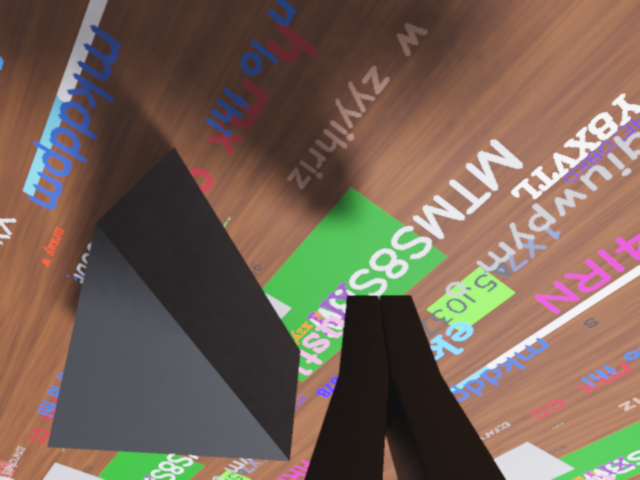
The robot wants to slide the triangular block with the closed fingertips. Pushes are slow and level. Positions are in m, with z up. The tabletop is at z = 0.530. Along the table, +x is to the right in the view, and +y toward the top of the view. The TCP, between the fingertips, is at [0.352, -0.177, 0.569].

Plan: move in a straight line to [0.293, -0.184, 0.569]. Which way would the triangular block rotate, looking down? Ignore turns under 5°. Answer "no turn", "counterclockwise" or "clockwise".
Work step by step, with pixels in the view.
The push goes from [376, 324] to [152, 337].
In the view, it goes mostly left.
The center of mass is at [178, 338]. Projected to the push's height, it's at [158, 381].
The push's line passes above the center of mass.
Pushing left, above the center of mass, turns it counterclockwise.
Answer: counterclockwise
